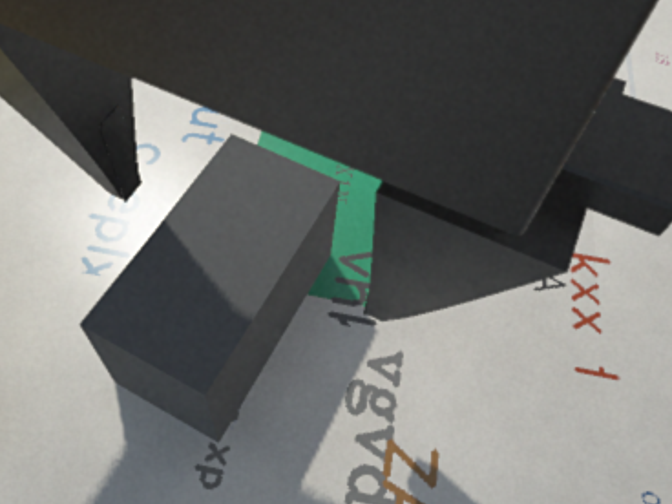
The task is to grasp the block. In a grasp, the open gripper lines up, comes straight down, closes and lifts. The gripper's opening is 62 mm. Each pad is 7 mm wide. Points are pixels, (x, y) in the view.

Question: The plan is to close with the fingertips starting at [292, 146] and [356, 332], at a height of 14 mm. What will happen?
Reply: It slips out as the fingers close.
